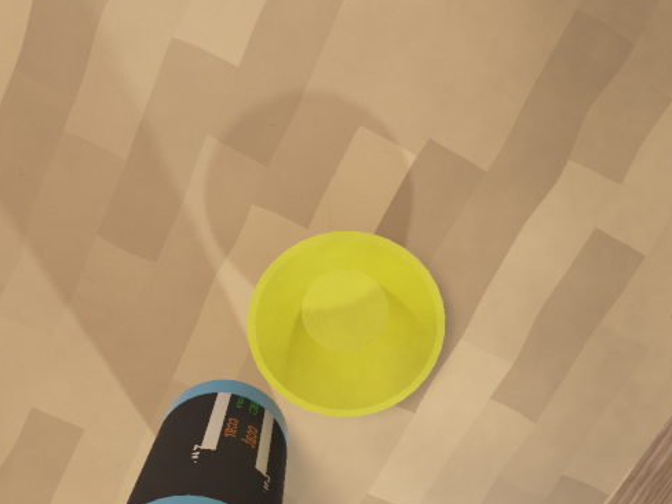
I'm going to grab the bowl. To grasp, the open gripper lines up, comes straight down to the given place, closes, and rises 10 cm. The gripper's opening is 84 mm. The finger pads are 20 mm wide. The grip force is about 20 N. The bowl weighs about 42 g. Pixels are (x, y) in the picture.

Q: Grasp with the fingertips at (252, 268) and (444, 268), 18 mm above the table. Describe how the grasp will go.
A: It's held firmly, and lifts cleanly.
